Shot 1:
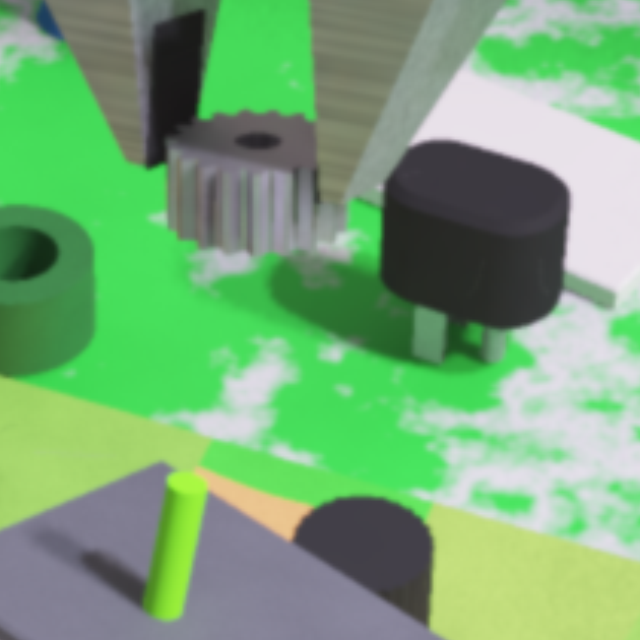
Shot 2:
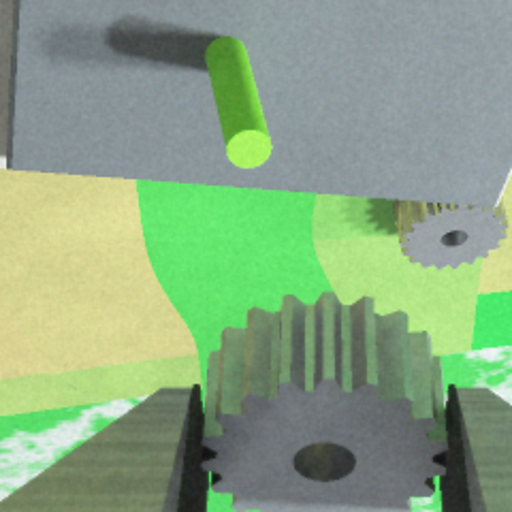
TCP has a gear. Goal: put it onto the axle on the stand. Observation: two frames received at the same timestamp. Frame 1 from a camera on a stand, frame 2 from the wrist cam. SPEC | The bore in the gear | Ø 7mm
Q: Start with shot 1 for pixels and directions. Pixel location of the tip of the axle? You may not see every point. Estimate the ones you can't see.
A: (187, 482)

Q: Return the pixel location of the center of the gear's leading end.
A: (257, 221)

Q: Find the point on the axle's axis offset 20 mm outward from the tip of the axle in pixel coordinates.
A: (209, 374)

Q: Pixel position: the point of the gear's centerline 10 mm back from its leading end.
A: (258, 159)

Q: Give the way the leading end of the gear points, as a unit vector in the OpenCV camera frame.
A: [0.00, 0.88, 0.48]

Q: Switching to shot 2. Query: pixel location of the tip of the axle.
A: (249, 149)

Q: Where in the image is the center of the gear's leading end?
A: (324, 376)

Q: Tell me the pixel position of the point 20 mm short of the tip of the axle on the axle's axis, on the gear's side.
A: (271, 240)

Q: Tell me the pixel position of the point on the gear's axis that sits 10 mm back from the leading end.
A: (324, 442)

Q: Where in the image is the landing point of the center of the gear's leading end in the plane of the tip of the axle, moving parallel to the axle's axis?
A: (262, 138)

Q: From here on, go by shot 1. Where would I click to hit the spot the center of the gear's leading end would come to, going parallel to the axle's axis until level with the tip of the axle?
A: (203, 483)

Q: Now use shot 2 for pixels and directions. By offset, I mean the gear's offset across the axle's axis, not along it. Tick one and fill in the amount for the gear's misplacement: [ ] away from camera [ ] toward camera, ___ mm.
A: Toward camera, 1 mm

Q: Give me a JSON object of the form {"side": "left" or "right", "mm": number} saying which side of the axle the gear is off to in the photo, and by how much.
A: {"side": "right", "mm": 2}

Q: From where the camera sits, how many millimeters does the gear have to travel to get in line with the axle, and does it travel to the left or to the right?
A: 2 mm, to the left

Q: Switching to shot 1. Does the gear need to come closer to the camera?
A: Yes.

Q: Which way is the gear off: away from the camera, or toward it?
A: away
